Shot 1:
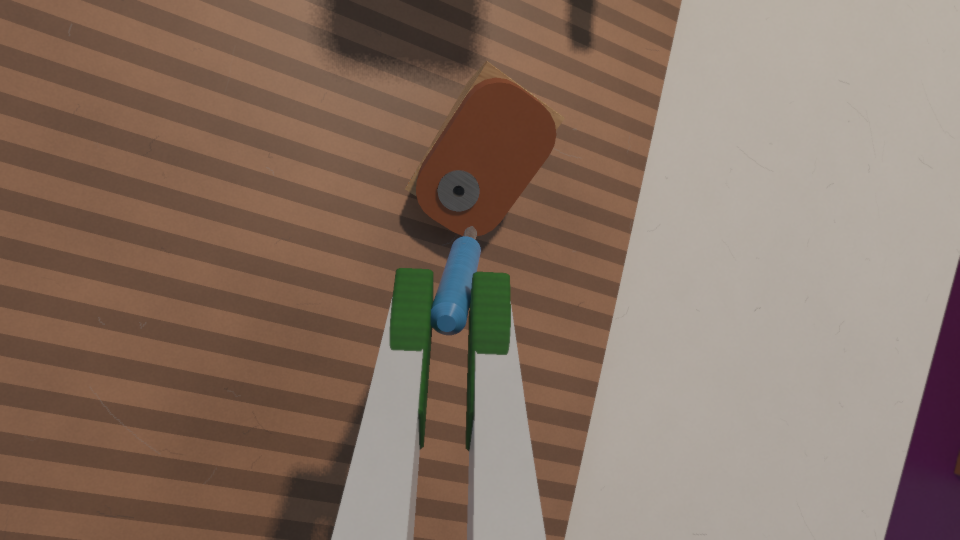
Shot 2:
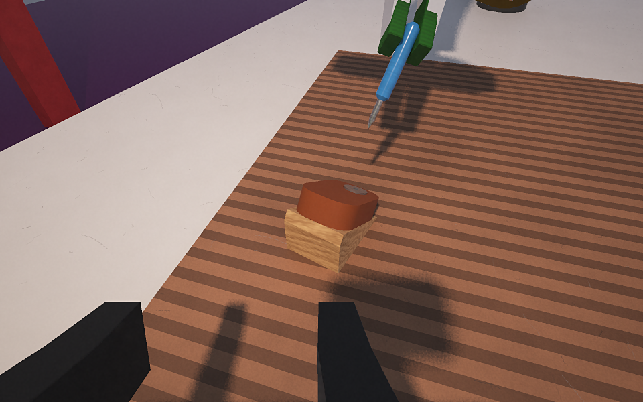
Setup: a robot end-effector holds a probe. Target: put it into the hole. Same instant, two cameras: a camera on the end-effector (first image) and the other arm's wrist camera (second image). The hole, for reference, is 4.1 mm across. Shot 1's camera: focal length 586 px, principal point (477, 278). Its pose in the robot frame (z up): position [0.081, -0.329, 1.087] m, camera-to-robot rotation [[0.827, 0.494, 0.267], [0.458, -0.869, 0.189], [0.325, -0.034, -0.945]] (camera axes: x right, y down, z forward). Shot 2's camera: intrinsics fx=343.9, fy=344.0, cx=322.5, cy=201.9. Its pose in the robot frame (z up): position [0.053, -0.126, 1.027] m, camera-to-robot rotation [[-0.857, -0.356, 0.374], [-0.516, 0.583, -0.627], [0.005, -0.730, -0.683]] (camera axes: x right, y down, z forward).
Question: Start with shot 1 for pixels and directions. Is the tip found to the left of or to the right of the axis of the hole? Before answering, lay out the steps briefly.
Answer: Tip at (472, 226), hole at (458, 191)
Gap along the axis ≈ 34.9 mm
Pushed straight in, it lands at (469, 192)
Its miss has a component of 10.8 px to the right
Scale that way ≈ 2.9 px/mm
Offset = 10.8 / 2.9 = 3.7 mm
Final answer: right

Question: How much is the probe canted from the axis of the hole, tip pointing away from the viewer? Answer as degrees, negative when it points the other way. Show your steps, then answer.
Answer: Tip at (472, 226)
50 mm back along its center line: (451, 305)
If it were straight, that would be at (479, 306)
The difference has a component of 1.6 px toward the viewer
At about 4.16 px/mm, that's 1.6 / 4.16 = 0.4 mm
Its tail end leans asin(0.4 / 50) = 0° that way
Final answer: 0

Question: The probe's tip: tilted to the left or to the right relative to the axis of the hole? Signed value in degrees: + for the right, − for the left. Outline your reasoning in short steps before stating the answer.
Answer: Tip at (472, 226)
50 mm back along its center line: (451, 305)
If it were straight, that would be at (479, 306)
The difference has a component of 27.8 px to the left
At about 4.68 px/mm, that's 27.8 / 4.68 = 5.9 mm
Its tail end leans asin(5.9 / 50) = 7° that way, so its tip points to the right
Final answer: 7
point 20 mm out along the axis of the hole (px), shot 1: (459, 209)
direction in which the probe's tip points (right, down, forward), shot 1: [0.08, -0.42, 0.91]
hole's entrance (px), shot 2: (355, 188)
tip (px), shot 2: (368, 128)
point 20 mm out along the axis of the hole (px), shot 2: (366, 156)
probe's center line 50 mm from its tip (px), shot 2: (407, 39)
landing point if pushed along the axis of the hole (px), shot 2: (349, 187)

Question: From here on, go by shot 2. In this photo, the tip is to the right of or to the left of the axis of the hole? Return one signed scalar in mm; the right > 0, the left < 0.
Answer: -3.7

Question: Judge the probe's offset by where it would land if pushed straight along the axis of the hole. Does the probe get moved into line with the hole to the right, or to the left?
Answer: right
